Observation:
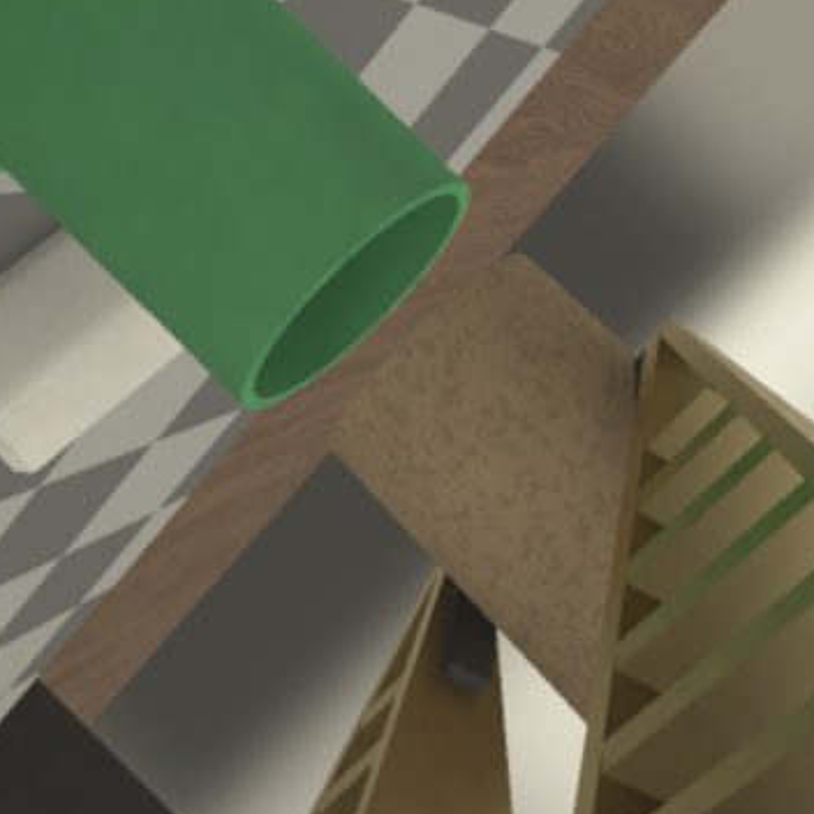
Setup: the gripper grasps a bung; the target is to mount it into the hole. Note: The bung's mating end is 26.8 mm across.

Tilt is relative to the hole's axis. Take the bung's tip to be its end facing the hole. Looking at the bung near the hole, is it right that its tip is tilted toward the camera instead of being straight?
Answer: No
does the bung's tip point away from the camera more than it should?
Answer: yes
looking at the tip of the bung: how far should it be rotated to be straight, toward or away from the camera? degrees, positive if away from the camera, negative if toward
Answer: -1.6°
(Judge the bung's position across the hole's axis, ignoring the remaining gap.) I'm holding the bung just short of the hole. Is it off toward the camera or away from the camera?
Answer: It's off toward the camera.
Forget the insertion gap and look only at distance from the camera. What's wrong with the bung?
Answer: Too close to the camera.
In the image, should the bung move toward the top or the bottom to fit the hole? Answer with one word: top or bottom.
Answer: bottom
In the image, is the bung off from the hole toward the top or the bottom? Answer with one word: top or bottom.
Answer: top
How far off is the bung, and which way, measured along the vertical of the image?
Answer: 1 mm toward the top
